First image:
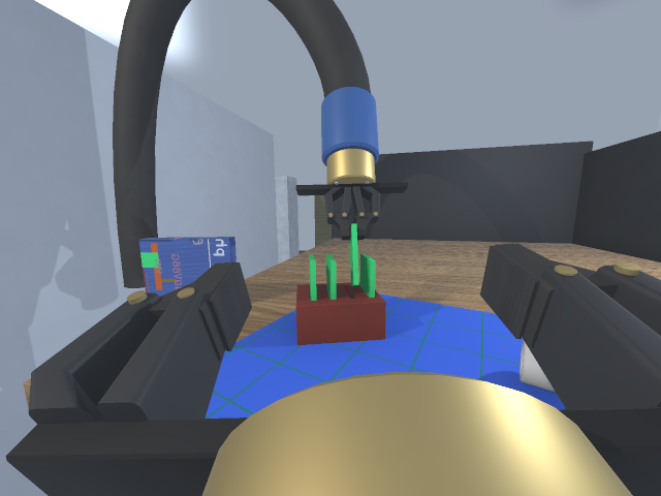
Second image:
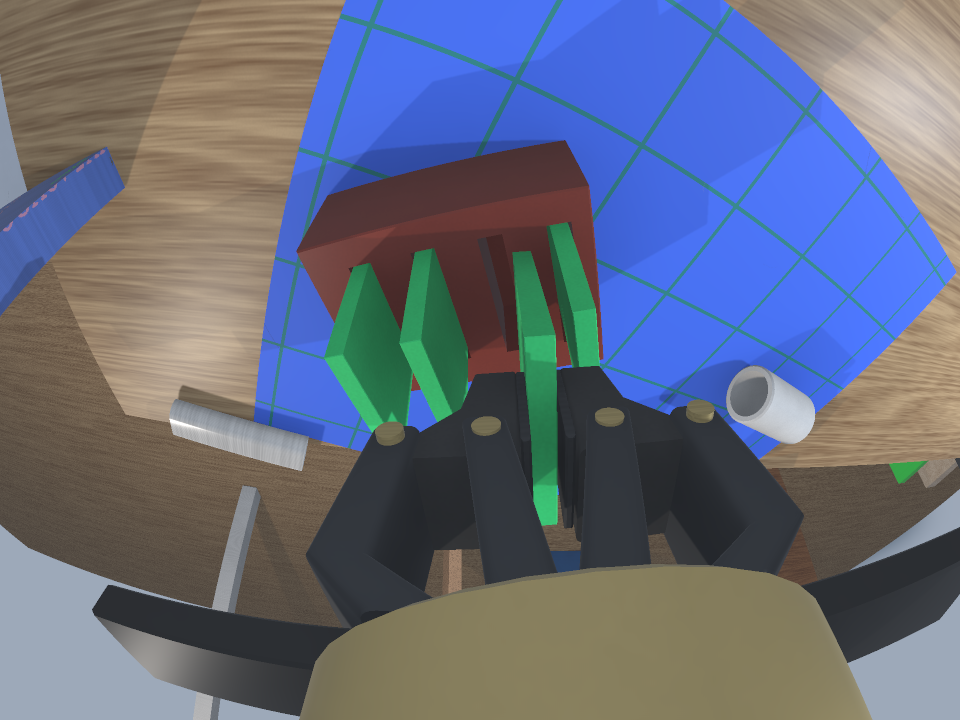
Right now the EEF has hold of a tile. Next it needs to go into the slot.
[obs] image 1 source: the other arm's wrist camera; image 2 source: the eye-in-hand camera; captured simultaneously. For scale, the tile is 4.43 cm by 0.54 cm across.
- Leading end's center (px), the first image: (354, 285)
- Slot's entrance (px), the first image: (349, 291)
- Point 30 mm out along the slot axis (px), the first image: (349, 264)
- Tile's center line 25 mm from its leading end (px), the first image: (354, 262)
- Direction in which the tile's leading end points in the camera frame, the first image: [0.02, 0.98, -0.18]
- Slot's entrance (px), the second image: (504, 298)
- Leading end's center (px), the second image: (525, 321)
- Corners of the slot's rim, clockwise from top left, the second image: (477, 238), (502, 234), (527, 348), (507, 351)
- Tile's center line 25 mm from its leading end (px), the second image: (531, 356)
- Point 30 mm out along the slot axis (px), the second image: (510, 367)
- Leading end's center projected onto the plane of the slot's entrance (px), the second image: (523, 306)
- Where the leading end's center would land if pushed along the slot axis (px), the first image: (354, 292)

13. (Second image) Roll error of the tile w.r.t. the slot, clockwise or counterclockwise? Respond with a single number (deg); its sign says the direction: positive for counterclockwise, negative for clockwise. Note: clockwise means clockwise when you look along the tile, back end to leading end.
-7

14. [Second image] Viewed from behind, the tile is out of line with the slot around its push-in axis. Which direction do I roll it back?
Counterclockwise

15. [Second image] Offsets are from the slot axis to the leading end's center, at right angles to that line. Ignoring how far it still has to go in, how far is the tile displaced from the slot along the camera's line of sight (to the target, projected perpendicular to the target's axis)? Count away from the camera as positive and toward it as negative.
+4.0 mm

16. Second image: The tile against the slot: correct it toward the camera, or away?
toward the camera

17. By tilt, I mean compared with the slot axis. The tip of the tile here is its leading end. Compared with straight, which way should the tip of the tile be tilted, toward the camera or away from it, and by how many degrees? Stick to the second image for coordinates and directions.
Toward the camera, 19°

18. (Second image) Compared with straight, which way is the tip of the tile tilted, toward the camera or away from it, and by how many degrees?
Away from the camera, 19°

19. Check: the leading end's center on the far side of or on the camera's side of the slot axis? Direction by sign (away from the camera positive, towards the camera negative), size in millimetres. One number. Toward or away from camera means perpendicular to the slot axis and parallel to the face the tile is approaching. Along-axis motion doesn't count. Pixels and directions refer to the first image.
-3.4
